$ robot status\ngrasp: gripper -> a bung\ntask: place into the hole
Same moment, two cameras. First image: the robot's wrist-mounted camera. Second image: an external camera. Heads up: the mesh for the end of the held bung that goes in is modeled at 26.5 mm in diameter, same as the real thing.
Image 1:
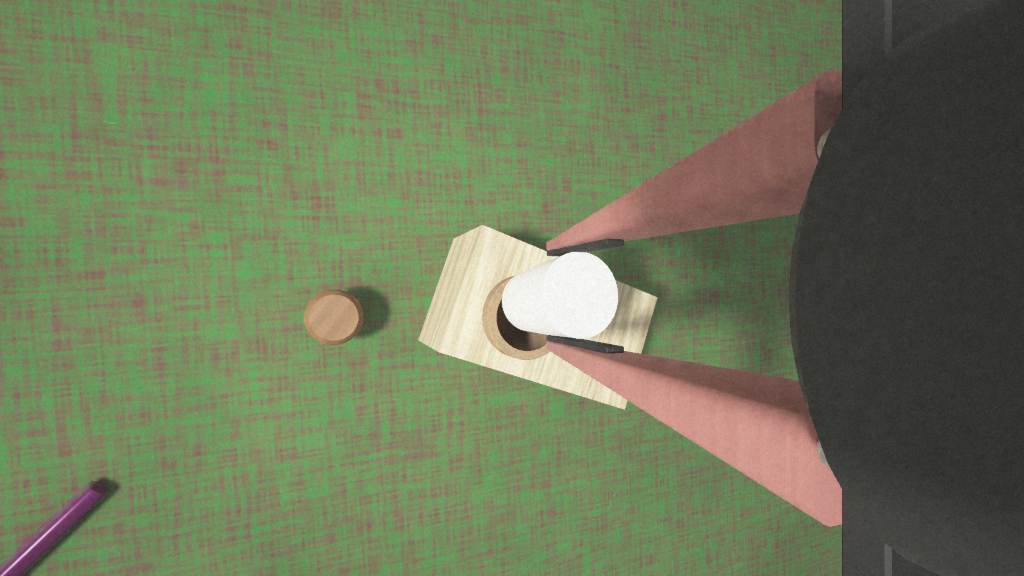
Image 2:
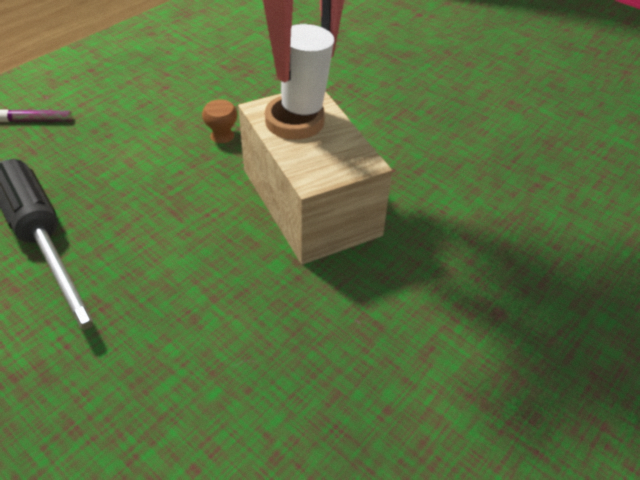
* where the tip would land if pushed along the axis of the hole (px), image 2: (302,105)
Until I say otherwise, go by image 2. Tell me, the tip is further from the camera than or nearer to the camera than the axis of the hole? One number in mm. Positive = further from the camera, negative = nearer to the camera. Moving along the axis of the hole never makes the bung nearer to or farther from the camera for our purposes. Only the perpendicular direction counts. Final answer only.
4.7
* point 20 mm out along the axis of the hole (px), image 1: (548,319)
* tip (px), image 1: (530,301)
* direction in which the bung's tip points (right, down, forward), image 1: [-0.37, 0.06, 0.93]
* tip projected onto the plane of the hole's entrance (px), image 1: (527,301)
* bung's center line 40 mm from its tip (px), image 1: (579,295)
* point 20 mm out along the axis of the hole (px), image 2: (294,80)
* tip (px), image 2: (302,102)
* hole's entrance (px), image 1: (528,317)
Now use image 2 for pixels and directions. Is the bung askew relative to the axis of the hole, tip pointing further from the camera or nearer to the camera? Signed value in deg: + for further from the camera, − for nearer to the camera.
-1
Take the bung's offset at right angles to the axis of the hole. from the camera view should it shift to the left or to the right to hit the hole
to the left
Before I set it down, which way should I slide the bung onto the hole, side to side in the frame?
Left
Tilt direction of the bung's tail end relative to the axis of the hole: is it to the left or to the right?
right
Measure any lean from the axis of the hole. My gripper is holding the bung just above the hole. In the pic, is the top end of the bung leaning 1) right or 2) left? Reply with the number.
1
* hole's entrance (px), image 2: (294,110)
